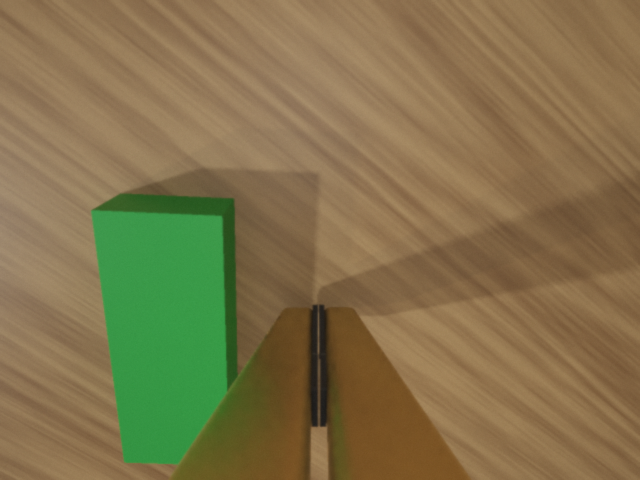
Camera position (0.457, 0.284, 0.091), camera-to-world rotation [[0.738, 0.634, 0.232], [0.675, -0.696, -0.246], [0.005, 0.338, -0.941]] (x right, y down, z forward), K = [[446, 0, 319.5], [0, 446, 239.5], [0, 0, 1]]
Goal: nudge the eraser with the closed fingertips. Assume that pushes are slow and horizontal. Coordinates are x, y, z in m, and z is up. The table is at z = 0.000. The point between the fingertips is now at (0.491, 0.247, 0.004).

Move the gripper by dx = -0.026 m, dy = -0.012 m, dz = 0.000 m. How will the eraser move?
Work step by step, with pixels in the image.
The push goes from (318, 319) to (190, 285).
In the image, it goes mostly left.
The center of mass is at (177, 335). Projected to the push's height, it's at (179, 330).
The push's line passes above the center of mass.
Pushing left, above the center of mass, turns it counterclockwise.
Answer: It slides, and turns counterclockwise by about 30° (seen from above).
